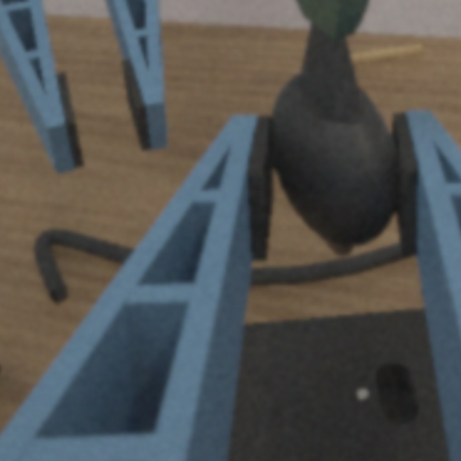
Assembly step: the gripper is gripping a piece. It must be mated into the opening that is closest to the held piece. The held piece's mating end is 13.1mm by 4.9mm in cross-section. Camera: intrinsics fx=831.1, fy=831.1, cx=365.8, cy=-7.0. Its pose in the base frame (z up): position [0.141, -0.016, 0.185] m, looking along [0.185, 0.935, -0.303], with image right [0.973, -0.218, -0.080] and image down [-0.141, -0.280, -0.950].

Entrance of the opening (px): [396, 391]
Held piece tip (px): [334, 239]
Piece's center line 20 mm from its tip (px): [331, 139]
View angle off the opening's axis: 47°
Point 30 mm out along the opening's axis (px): [397, 249]
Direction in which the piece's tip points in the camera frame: [0.01, 0.94, 0.34]
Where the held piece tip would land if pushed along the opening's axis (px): [337, 376]
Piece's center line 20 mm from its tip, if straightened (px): [332, 137]
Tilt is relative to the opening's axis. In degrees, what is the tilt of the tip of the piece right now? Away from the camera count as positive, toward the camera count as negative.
+3°
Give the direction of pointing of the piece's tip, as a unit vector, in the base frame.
[-0.06, 0.05, -1.00]
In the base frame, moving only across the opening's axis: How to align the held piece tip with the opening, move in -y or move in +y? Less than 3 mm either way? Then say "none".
-y
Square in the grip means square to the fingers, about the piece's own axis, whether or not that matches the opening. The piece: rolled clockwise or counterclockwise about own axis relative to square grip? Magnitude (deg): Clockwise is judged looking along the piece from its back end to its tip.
27° counterclockwise
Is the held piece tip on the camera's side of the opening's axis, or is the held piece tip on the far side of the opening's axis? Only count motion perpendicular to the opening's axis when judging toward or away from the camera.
Far side
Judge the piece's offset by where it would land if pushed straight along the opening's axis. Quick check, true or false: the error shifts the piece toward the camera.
False
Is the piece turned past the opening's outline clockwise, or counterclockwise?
counterclockwise
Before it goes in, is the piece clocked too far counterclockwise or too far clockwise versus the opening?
counterclockwise
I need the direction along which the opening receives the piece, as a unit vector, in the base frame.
[-0.08, 0.01, -1.00]
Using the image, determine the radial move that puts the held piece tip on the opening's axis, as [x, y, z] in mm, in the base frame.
[9.8, -6.1, -0.8]
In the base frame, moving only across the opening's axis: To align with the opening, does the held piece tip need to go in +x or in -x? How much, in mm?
9.8 mm +x
